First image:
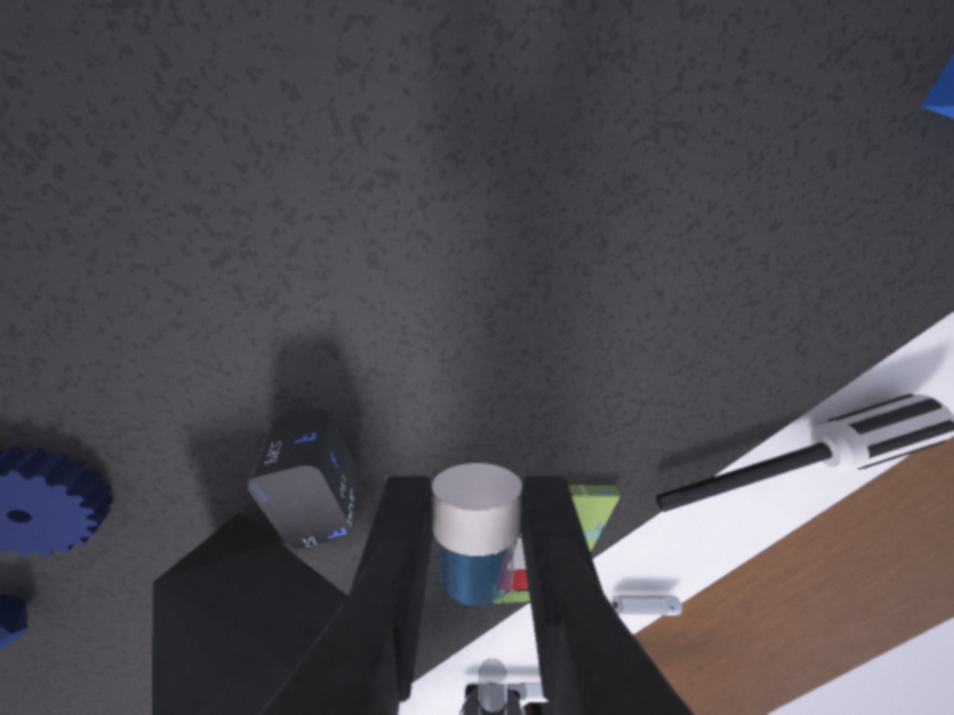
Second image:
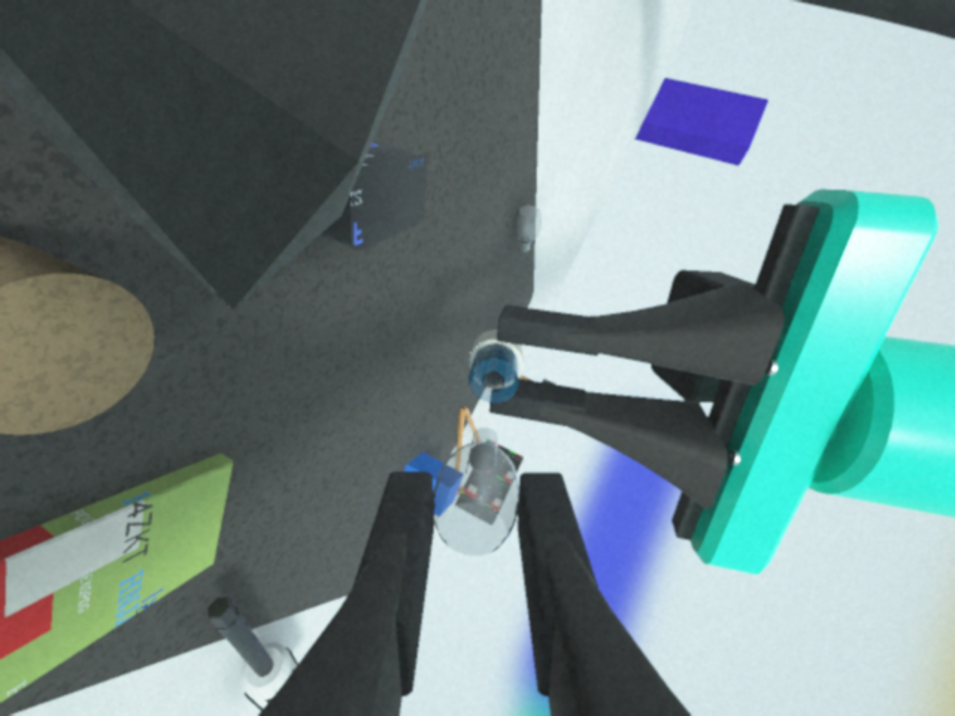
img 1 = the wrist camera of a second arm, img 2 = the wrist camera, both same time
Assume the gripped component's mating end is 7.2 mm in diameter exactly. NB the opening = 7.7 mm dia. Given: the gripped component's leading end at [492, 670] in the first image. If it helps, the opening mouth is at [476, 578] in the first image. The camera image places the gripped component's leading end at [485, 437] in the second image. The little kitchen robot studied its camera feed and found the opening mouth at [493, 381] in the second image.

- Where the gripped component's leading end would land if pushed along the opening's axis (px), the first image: [493, 577]
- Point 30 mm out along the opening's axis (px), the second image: [486, 430]
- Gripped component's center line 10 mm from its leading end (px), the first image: [492, 702]
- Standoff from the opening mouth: 27.3 mm
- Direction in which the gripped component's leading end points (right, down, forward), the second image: [0.10, -0.40, 0.91]
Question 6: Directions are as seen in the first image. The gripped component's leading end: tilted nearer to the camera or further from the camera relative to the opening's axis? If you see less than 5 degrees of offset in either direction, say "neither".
neither
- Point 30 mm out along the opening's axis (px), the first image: [476, 680]
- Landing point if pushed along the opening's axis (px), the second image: [491, 391]
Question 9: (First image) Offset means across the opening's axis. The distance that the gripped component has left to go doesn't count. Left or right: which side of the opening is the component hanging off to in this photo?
right
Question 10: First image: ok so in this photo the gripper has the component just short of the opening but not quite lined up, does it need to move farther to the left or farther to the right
farther to the left
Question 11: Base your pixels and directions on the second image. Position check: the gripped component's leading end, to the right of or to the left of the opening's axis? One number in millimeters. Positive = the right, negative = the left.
-0.1
